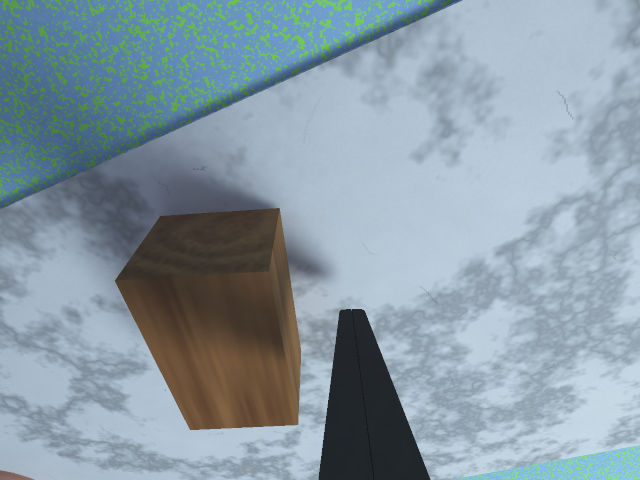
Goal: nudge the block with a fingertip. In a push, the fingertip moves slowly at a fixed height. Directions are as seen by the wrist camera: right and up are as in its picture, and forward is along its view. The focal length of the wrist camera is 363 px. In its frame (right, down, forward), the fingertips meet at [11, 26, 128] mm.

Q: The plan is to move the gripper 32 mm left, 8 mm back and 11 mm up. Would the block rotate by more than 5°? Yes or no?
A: Yes

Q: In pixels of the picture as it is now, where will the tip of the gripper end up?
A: [255, 283]

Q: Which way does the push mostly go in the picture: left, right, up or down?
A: left

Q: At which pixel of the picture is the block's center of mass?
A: [232, 325]

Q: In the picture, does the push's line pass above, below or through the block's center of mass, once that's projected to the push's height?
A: Above it
